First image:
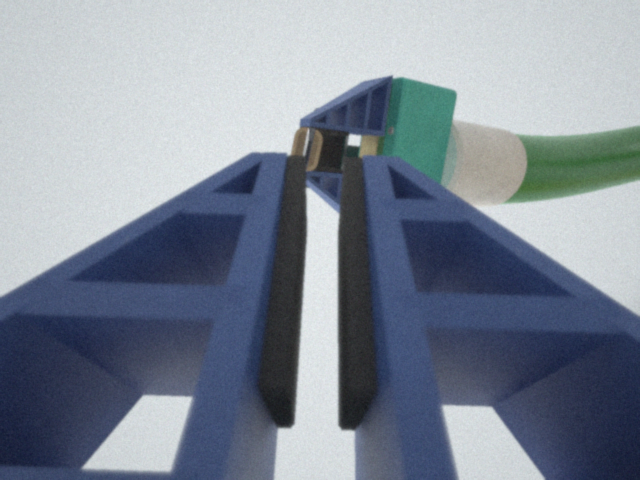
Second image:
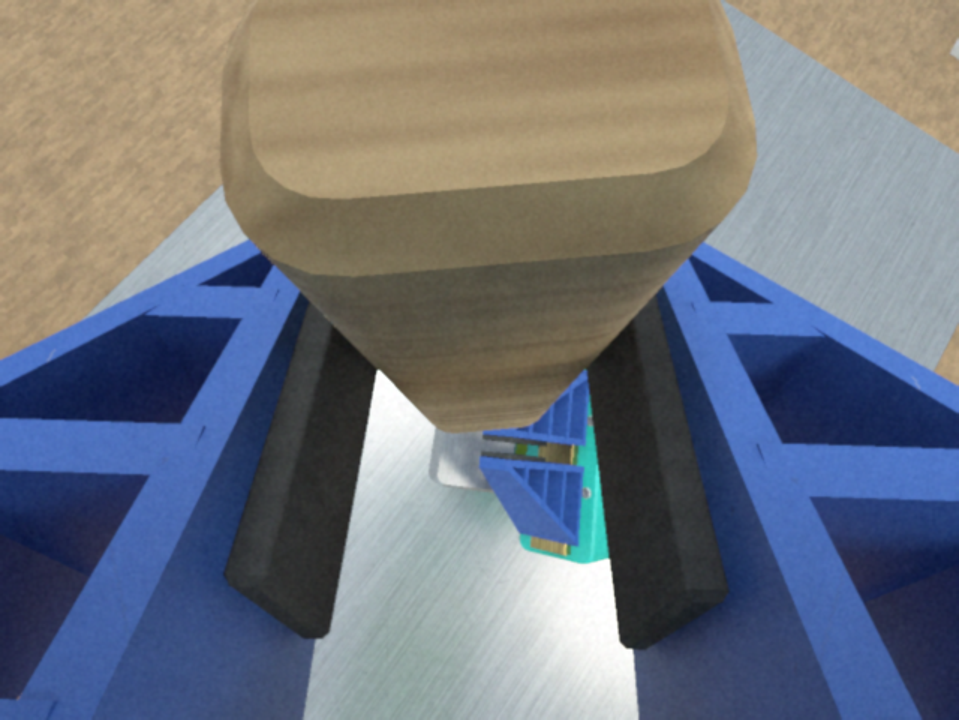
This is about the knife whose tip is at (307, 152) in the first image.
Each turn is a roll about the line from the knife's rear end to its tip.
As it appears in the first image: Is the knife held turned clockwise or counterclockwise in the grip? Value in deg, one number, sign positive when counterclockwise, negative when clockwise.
-7

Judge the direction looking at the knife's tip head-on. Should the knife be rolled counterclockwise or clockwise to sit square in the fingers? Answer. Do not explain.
counterclockwise

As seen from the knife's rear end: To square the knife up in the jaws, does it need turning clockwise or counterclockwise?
clockwise
